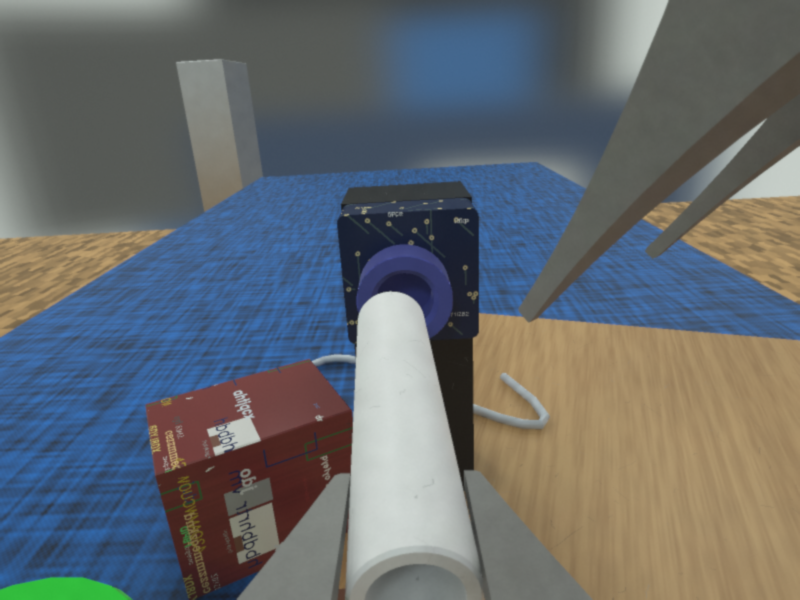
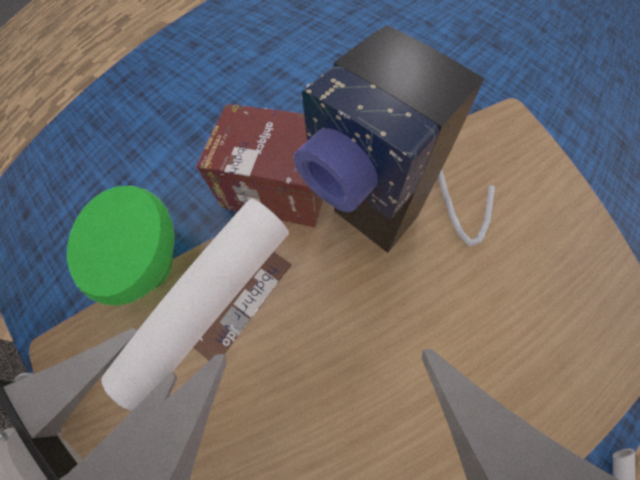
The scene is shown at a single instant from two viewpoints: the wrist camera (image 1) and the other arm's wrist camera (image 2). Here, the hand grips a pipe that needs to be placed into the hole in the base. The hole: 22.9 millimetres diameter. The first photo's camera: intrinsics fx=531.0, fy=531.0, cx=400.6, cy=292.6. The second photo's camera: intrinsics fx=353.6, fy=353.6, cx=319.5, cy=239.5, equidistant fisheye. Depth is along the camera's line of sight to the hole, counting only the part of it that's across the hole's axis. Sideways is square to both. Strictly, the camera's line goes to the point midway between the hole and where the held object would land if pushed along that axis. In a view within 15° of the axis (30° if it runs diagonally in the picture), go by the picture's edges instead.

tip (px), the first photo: x=391, y=322
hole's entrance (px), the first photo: x=404, y=302
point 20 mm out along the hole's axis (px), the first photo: x=405, y=323
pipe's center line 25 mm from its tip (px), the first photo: x=394, y=359
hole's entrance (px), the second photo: x=323, y=182
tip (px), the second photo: x=268, y=216
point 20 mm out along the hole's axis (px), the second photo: x=293, y=212
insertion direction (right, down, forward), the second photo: [0.66, -0.71, 0.24]
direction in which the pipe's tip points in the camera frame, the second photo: [0.62, -0.75, 0.23]
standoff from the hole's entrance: 30 mm
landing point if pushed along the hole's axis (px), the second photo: x=314, y=171
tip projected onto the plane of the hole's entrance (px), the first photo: x=391, y=291
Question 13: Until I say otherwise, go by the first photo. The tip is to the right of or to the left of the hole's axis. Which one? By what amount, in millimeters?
5 mm left
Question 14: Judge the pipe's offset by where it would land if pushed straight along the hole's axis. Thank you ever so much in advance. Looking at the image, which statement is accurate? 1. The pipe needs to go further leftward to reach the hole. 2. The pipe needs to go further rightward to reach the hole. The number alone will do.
2
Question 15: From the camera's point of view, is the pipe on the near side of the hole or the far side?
The near side.
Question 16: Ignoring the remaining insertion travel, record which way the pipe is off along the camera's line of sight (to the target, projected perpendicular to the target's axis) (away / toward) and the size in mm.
Toward, 5 mm
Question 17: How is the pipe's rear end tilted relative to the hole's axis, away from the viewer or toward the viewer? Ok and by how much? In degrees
1° away
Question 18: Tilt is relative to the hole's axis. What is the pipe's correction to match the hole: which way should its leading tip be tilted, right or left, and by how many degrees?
Right, 3 degrees
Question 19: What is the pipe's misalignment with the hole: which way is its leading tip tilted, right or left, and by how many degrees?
Left, 3 degrees
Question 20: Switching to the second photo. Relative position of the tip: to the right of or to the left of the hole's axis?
left
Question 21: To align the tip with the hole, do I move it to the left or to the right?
right
